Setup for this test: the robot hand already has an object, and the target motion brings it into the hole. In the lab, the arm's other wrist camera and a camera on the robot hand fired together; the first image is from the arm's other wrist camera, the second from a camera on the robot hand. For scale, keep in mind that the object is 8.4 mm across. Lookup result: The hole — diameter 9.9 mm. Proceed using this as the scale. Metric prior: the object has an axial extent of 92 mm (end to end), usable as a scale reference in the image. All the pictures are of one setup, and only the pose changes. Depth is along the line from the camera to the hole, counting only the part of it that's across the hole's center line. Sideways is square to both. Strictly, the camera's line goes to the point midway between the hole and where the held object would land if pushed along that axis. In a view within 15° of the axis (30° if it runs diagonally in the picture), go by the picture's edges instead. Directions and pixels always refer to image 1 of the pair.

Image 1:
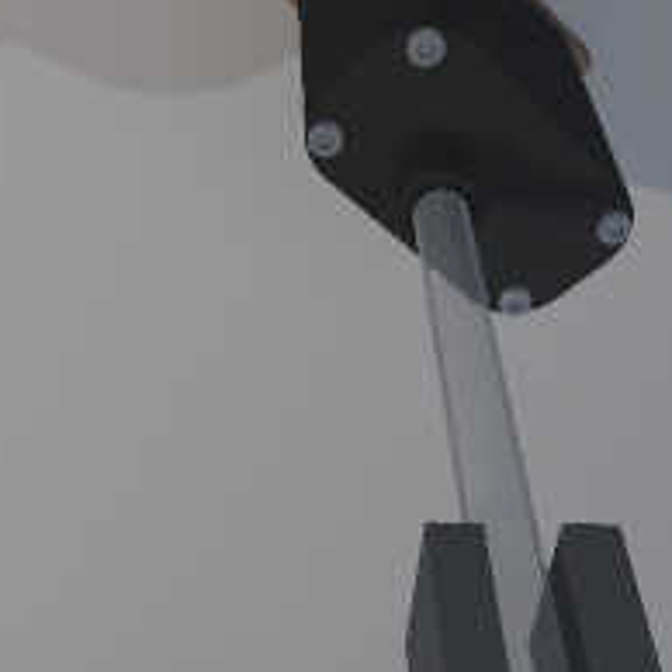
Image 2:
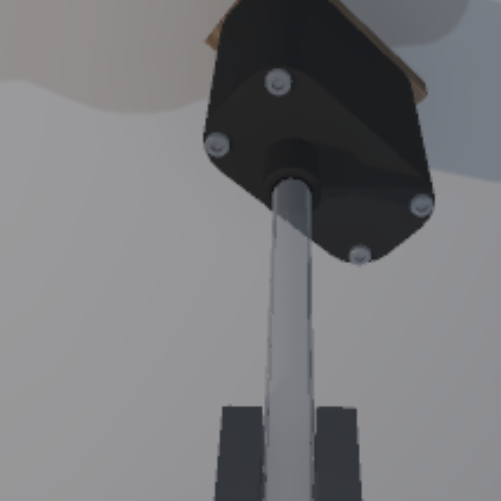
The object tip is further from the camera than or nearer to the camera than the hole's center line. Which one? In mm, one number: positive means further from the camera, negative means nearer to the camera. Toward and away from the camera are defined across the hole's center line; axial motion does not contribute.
0
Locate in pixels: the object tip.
(440, 212)

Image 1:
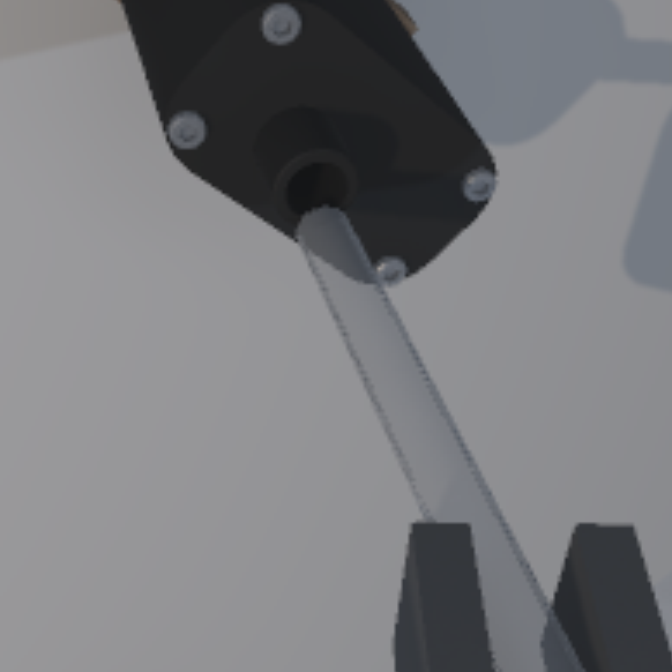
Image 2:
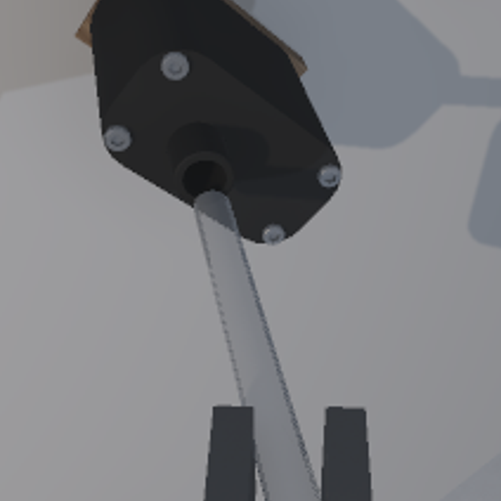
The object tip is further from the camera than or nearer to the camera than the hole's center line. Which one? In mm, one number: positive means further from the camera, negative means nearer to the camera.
+7
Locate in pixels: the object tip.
(322, 230)

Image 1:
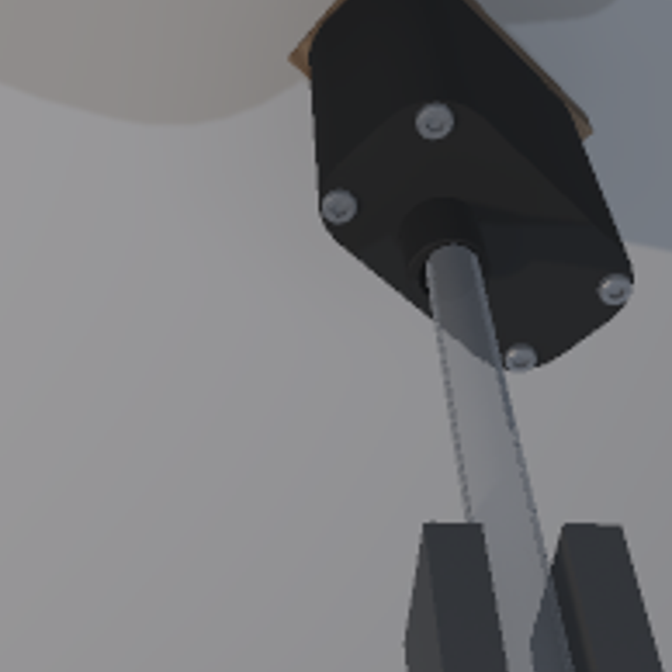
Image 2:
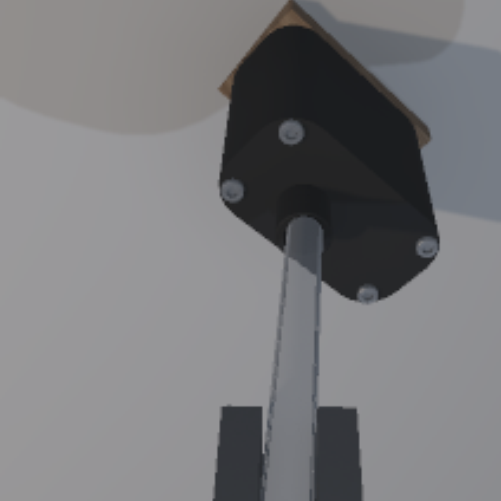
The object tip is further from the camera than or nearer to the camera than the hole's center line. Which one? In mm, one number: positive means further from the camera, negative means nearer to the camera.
-2
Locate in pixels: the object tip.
(452, 268)

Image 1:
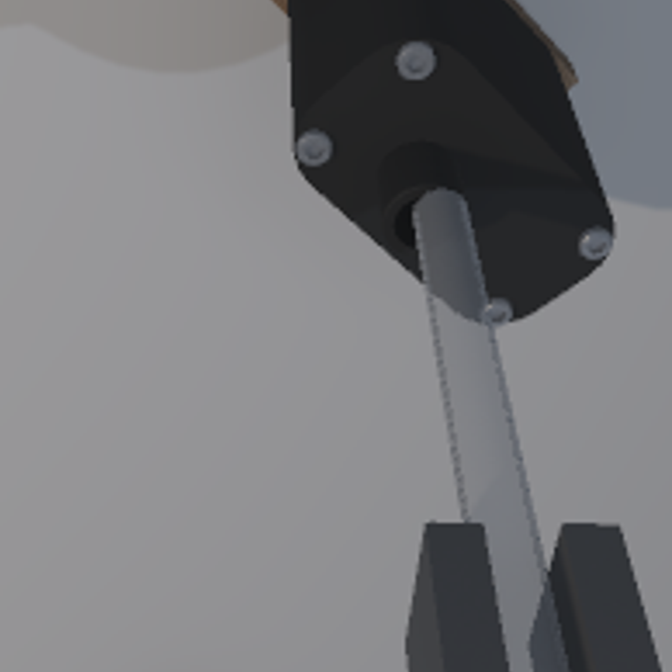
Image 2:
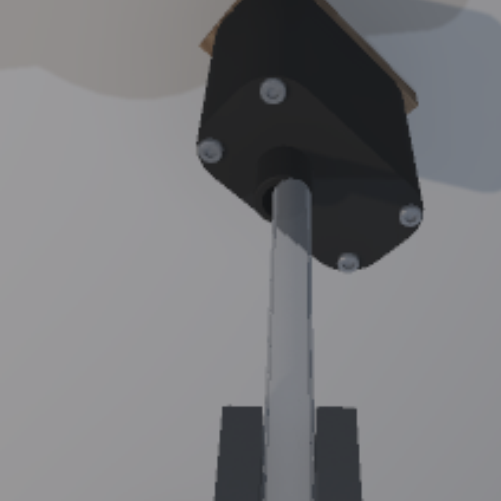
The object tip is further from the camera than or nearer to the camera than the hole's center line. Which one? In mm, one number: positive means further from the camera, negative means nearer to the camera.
-2
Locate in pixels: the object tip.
(440, 212)

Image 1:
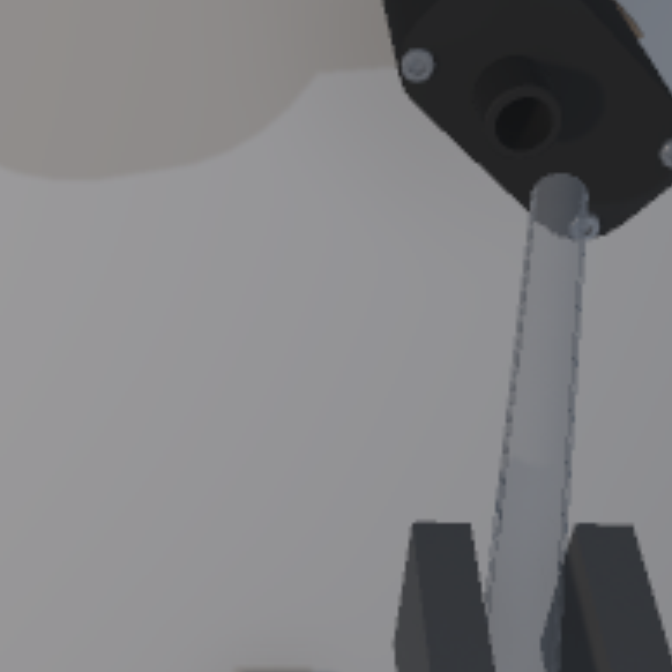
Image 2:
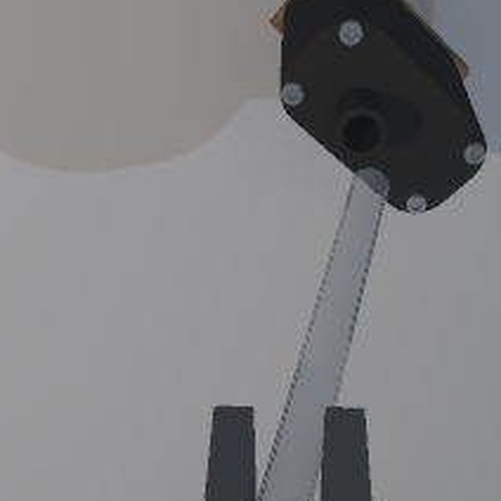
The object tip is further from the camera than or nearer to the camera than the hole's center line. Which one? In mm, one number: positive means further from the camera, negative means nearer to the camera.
-2
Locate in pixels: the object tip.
(559, 196)

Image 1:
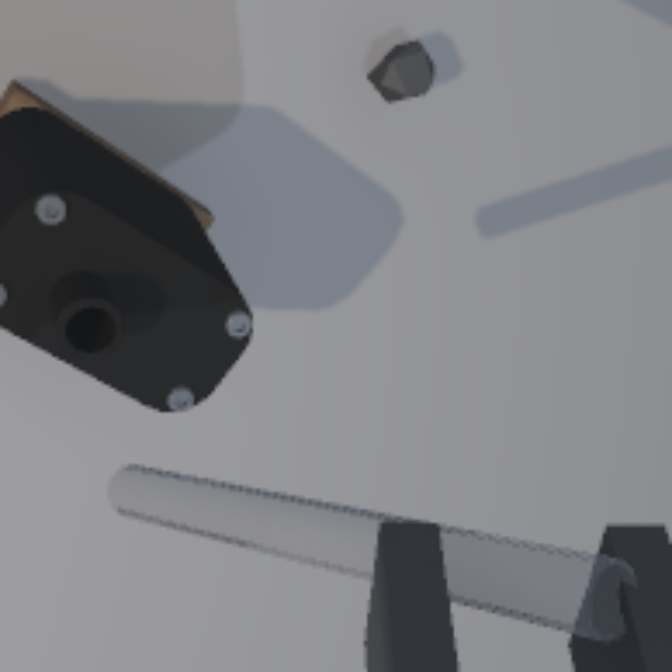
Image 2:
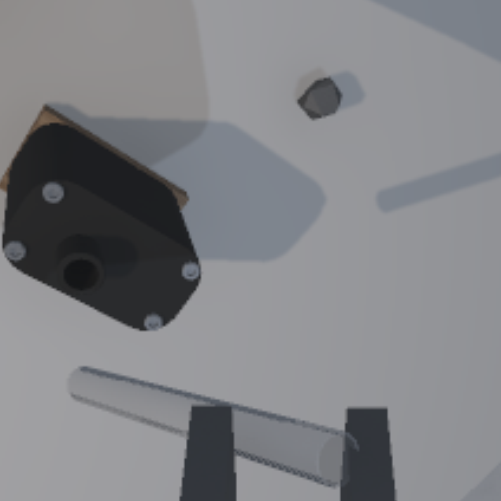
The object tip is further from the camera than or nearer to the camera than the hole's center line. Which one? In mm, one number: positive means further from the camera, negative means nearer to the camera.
+1
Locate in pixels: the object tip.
(130, 490)
